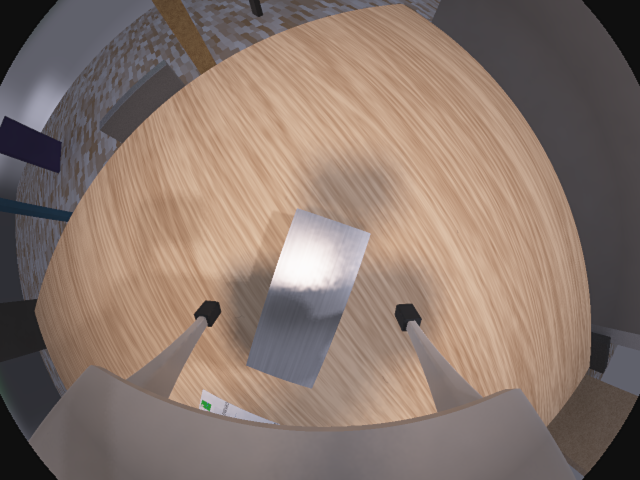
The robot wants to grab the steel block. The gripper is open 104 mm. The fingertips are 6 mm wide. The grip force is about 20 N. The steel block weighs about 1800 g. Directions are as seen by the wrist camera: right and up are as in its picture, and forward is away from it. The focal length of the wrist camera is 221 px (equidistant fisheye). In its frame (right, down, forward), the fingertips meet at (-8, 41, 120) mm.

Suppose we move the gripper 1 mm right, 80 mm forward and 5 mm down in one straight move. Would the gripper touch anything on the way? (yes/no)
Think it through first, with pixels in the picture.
Path of the gripper's tip: (305, 312) to (312, 289)
Height above the table: 55 mm to -24 mm
After 55 mm, a finger hits the table at (248, 296).
Answer: yes

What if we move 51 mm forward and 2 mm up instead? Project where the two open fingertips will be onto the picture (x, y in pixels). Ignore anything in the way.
(246, 286) and (374, 288)

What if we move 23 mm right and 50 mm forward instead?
(273, 290) and (401, 289)

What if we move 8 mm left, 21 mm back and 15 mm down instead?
(195, 341) and (390, 350)

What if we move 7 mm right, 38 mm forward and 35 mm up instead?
(248, 247) and (388, 247)

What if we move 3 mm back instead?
(218, 308) and (396, 311)

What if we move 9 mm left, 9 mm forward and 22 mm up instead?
(212, 269) and (378, 272)
